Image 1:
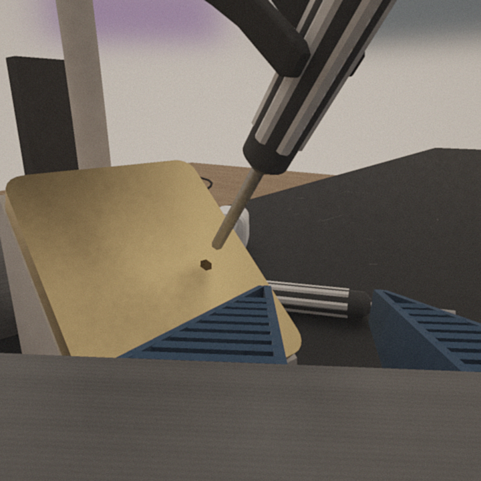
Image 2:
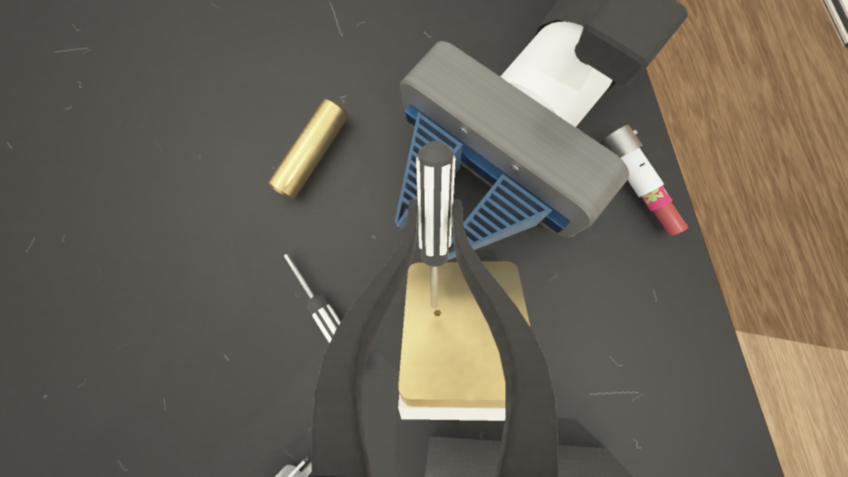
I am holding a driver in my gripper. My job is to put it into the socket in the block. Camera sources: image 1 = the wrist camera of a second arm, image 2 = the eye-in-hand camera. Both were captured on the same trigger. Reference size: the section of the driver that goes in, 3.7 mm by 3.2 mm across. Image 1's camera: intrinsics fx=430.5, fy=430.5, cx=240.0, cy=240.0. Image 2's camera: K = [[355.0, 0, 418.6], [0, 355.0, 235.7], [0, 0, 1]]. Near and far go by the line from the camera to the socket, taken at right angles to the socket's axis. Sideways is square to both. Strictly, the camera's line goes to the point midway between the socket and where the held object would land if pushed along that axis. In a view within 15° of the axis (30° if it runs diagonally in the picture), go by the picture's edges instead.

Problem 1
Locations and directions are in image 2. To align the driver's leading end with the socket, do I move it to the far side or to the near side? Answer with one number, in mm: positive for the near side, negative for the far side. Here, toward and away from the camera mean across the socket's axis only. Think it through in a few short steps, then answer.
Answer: Image 2: tip at [434, 306], socket at [437, 312]
Image 1: tip at [216, 245], socket at [206, 264]
Let g be the gap along the axis, d the offset away from image 2's camera, and s the offset to the right in image 2
s ≈ -1.5 mm
In image 2 it looks 3.4 mm out along the axis: 0.57 g + 0.82 d + 0.01 s = 3.4
In image 1 it looks 6.7 mm out along the axis: 0.65 g - 0.4 d - 0.65 s = 6.7
Solving: g = 8.0 mm, d = -1.4 mm
Answer: -1.4

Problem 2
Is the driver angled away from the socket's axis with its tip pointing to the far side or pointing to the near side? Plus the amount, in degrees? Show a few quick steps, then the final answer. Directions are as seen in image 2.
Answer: Tip at [434, 306]
50 mm back along its center line: [434, 237]
If it were straight, that would be at [429, 237]
The difference has a component of 0.3 px to the near side
At about 1.61 px/mm, that's 0.3 / 1.61 = 0.2 mm
Its tail end leans asin(0.2 / 50) = 0° that way
Answer: 0 deg

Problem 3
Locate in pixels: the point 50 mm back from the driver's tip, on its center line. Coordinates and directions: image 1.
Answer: [286, 119]

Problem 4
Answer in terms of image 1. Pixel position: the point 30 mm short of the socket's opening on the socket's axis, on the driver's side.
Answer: [243, 204]

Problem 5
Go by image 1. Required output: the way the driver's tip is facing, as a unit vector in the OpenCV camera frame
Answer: [-0.36, 0.58, 0.73]

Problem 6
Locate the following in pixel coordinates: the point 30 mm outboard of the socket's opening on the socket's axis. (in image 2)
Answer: [435, 277]

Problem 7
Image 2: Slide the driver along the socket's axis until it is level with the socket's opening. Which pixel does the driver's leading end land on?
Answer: [434, 315]

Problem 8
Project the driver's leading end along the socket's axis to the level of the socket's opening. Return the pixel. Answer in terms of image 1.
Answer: [207, 260]
